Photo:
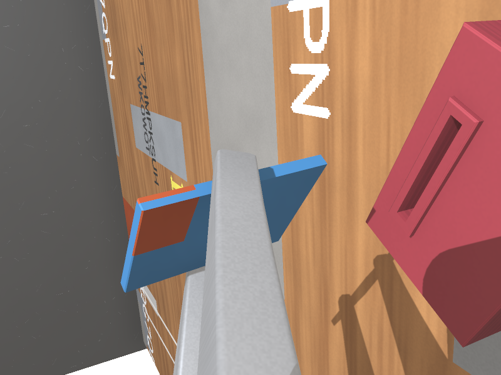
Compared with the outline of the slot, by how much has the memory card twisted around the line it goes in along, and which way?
Clockwise, 9°.

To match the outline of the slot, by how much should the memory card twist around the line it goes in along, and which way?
Anticlockwise, 9°.

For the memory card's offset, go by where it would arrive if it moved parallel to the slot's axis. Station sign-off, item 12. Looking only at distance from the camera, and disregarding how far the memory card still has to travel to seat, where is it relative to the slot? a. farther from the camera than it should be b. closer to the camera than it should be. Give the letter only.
a

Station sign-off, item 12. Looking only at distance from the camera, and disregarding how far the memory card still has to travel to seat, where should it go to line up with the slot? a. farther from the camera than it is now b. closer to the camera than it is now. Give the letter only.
b

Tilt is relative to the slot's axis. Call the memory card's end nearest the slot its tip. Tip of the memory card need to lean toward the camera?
Yes

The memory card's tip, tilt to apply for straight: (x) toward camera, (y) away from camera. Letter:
x

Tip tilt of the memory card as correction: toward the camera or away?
As correction, the tip should be tilted 6° toward the camera.

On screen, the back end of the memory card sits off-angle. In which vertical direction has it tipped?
Down

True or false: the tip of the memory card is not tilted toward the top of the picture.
False

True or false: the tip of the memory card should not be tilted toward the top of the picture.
True
